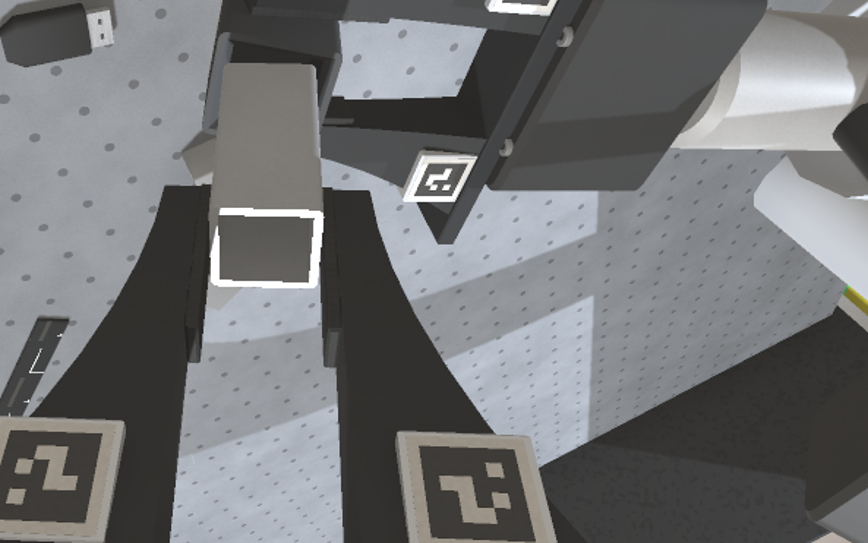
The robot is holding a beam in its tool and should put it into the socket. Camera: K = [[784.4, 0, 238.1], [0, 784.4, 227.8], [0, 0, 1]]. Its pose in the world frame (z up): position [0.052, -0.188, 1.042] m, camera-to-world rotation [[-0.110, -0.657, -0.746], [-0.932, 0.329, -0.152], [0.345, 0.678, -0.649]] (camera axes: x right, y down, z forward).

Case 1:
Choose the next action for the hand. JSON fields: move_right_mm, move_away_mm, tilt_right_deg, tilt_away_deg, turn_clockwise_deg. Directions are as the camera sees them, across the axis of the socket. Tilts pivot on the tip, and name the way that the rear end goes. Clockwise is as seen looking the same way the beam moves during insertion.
{"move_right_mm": 0.1, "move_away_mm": -0.1, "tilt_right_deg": 0, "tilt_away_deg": 0, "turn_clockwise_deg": 11}

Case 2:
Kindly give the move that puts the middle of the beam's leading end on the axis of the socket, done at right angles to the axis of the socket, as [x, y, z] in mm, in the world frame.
[0.1, -0.1, 0.0]

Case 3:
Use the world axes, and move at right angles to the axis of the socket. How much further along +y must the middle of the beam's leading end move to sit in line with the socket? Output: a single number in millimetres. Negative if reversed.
-0.1

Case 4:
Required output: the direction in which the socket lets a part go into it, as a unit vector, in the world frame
[-0.09, -0.38, -0.92]
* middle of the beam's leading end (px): [268, 102]
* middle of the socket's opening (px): [269, 95]
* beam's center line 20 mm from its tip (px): [267, 157]
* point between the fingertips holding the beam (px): [266, 204]
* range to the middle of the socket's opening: 18.0 cm
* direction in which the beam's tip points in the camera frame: [0.04, -0.69, 0.72]

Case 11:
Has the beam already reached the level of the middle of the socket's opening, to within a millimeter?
no
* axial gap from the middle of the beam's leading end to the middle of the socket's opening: 2.7 mm
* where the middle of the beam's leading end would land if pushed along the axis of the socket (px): [269, 95]
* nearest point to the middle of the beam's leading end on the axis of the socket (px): [269, 101]
